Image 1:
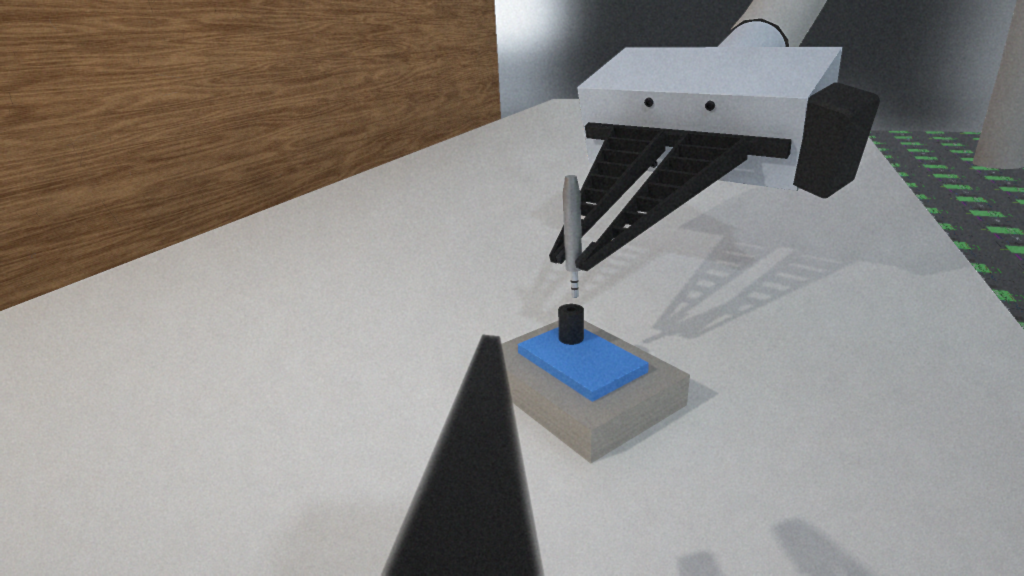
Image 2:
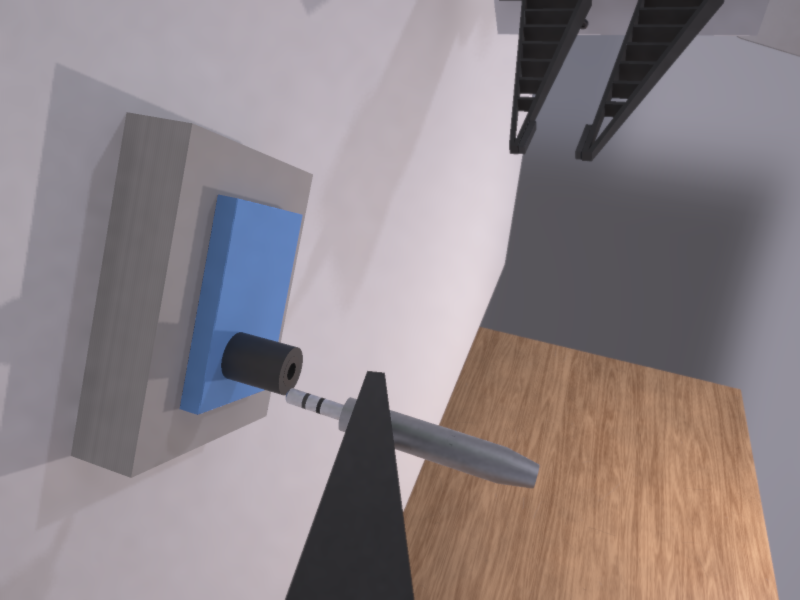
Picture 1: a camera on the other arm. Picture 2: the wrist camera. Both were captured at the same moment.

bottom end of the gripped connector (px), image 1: (575, 297)
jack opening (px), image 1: (571, 309)
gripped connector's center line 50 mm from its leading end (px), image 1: (571, 189)
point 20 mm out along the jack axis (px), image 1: (571, 268)
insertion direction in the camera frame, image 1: [0.05, 0.91, 0.42]
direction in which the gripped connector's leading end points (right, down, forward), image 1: [0.08, 0.91, 0.40]
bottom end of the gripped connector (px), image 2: (288, 394)
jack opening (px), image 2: (291, 371)
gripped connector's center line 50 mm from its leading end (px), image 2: (508, 467)
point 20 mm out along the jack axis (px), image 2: (370, 393)
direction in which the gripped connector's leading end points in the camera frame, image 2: [-0.94, -0.25, 0.24]
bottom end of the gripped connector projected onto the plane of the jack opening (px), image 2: (276, 391)
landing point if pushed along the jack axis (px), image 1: (575, 302)
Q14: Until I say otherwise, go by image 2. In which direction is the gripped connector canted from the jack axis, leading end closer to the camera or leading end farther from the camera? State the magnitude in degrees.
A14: closer, 1°
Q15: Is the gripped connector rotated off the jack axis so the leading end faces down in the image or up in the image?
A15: up
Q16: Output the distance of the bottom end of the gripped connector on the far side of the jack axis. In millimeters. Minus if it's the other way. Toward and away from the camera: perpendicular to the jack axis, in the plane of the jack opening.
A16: -5
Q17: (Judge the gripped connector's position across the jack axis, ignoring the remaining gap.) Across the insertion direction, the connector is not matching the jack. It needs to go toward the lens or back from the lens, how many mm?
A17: Back from the lens, 5 mm.
